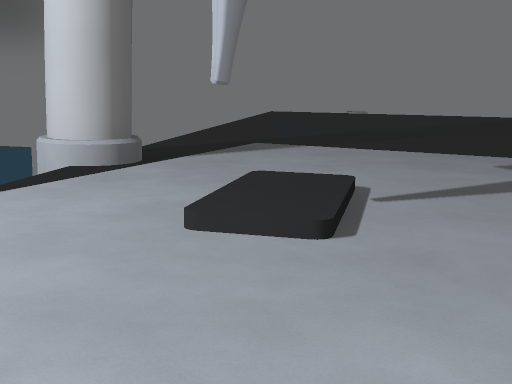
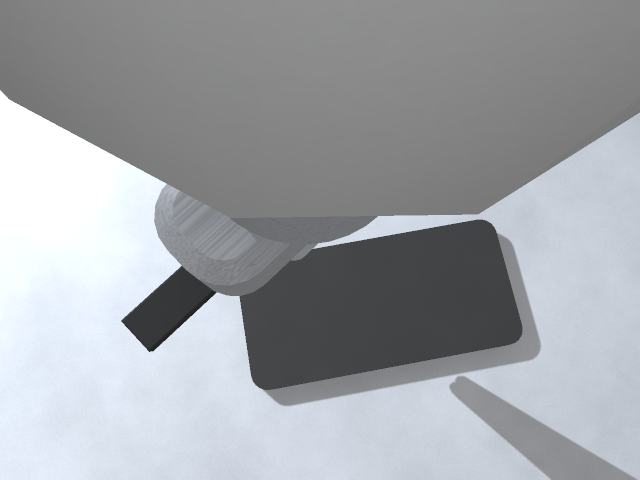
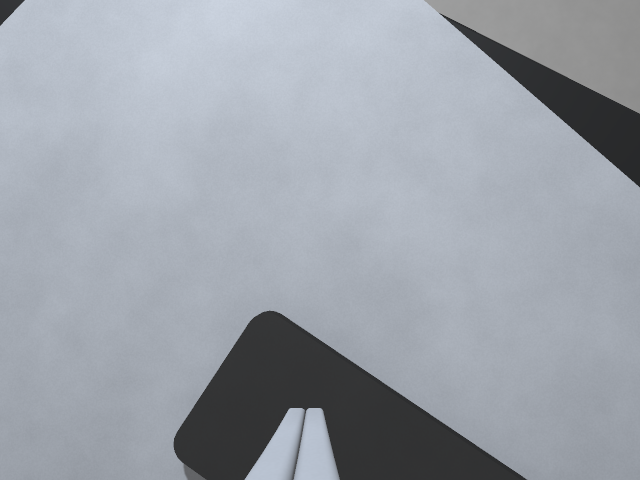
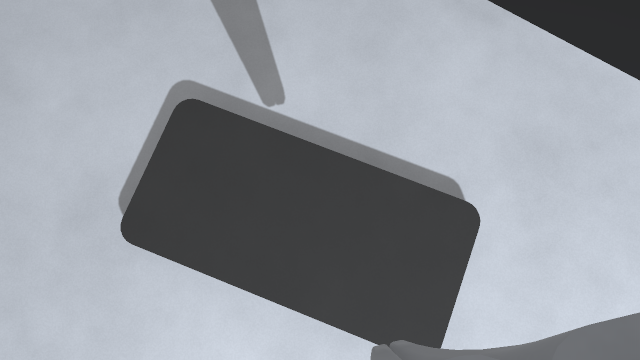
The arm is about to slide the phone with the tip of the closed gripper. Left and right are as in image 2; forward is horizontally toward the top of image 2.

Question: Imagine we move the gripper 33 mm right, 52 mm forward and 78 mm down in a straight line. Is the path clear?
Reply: No
